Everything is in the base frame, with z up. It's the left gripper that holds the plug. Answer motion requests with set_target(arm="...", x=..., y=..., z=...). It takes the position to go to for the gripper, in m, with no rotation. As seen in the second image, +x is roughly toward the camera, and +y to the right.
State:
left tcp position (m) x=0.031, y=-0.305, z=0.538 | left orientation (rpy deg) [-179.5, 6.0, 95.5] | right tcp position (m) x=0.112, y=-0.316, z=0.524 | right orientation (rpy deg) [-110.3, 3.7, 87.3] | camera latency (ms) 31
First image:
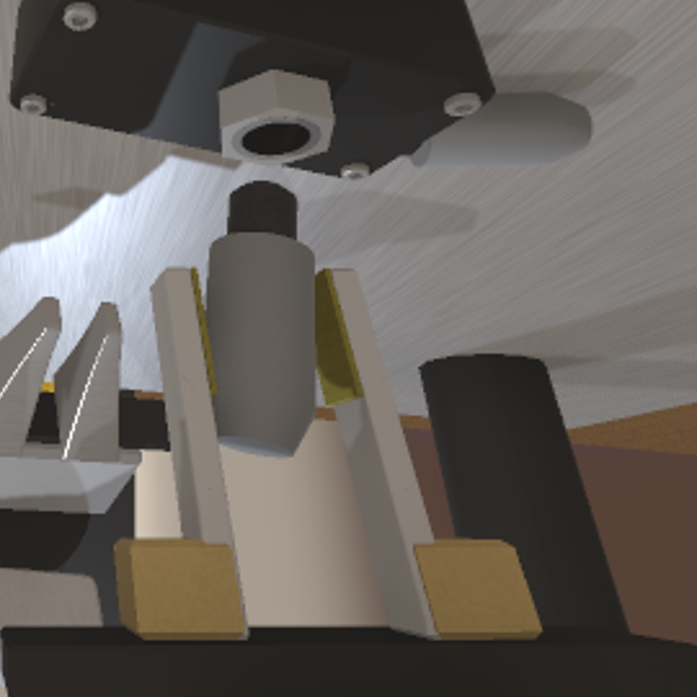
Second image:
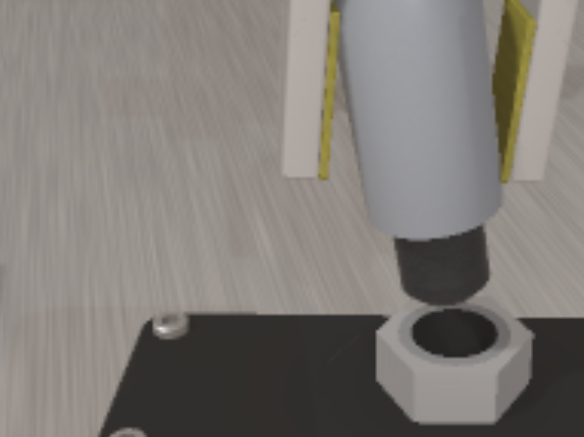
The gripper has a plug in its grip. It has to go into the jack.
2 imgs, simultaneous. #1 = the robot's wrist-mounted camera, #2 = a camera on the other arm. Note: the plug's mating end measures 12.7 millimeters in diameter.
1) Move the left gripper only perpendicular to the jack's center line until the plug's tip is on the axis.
set_target(arm="left", x=0.027, y=-0.303, z=0.538)
